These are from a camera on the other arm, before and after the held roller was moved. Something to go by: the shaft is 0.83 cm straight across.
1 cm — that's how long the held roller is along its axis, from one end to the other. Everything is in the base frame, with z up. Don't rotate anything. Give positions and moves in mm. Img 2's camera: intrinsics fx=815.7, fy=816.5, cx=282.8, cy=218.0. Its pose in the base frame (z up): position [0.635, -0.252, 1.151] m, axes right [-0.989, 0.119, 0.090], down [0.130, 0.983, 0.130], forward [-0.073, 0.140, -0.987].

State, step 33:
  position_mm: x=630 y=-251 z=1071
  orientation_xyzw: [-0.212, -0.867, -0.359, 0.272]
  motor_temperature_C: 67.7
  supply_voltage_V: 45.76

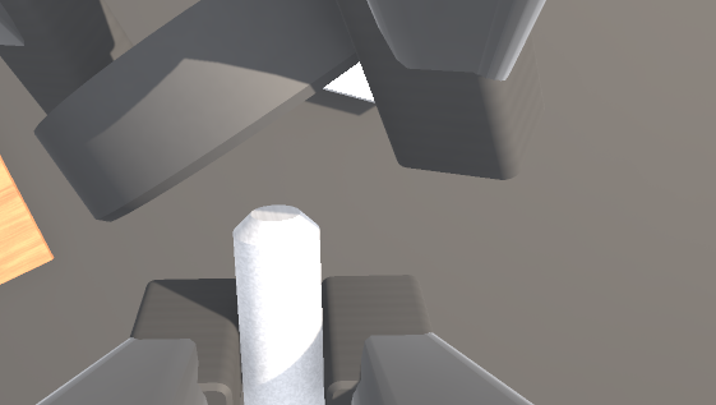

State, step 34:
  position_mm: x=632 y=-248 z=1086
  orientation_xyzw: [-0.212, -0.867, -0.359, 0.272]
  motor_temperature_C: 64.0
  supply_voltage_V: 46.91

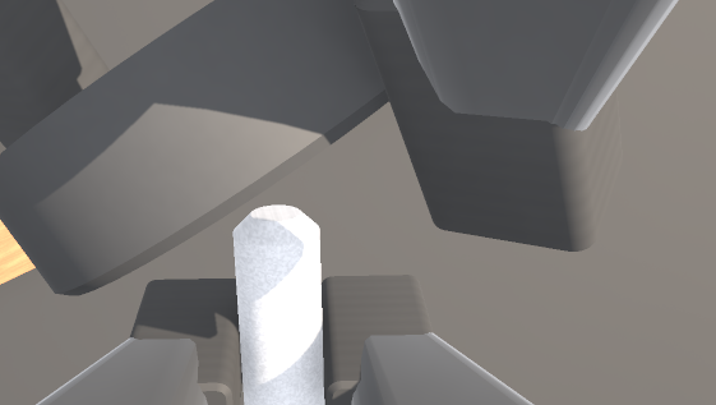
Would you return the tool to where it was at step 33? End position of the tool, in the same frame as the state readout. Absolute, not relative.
x=630 y=-251 z=1071
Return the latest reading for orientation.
[-0.212, -0.867, -0.359, 0.272]
